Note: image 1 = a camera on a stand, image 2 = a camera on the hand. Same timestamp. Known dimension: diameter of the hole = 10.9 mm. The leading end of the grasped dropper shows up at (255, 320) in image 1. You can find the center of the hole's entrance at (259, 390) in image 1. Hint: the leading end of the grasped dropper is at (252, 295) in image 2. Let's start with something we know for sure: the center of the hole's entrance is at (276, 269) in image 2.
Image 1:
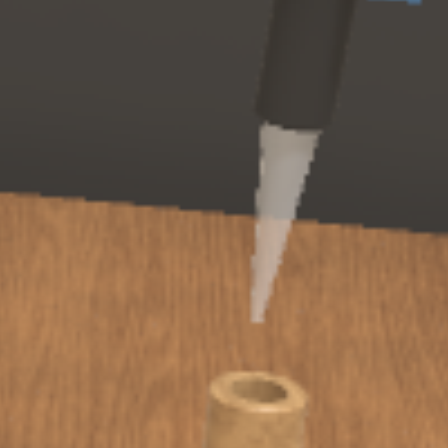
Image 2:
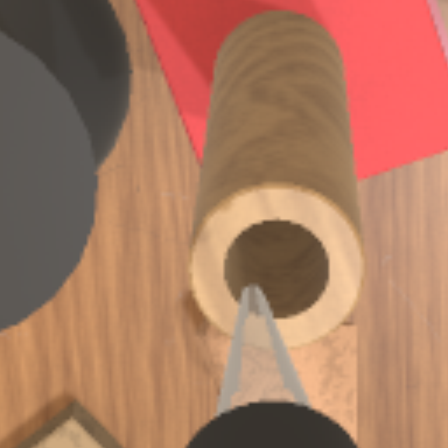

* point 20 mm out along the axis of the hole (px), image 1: (271, 291)
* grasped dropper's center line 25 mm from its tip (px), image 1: (278, 195)
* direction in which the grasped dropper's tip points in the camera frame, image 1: [-0.11, 0.91, 0.41]
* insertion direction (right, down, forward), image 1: [-0.06, 0.91, 0.40]
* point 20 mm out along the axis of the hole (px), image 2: (275, 345)
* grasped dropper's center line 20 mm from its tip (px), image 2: (260, 379)
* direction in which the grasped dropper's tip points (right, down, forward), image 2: [-0.03, -0.39, 0.92]
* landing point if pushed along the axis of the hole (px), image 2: (254, 249)
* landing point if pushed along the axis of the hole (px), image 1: (247, 384)

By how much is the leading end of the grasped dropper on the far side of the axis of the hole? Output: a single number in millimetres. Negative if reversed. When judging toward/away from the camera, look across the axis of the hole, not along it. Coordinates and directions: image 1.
2

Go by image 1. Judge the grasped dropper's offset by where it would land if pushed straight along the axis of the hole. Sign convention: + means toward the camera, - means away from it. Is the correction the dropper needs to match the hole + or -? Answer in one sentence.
The correction is +.

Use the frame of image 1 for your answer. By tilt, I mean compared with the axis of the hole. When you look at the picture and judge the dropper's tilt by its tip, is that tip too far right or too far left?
The tip is too far left.

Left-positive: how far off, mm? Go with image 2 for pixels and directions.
2 mm

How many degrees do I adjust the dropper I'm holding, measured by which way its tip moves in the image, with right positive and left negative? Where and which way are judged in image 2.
2.9°

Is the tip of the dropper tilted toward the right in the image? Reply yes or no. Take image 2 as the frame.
no
